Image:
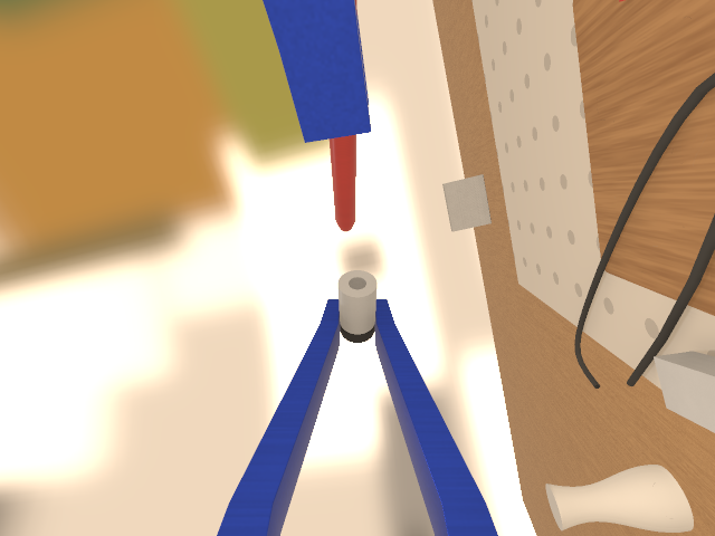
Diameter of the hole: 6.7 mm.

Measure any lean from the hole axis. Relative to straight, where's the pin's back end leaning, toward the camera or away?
It's leaning toward the camera.
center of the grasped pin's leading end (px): (345, 226)
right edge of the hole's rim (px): (366, 283)
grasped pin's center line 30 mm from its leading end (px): (343, 156)
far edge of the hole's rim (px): (357, 277)
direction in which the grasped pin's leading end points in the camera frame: [-0.01, 0.49, 0.87]
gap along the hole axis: 26.0 mm
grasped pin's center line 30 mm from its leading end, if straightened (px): (343, 134)
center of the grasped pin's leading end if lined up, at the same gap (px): (357, 225)
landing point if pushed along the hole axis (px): (347, 283)
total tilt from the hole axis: 19.3 degrees
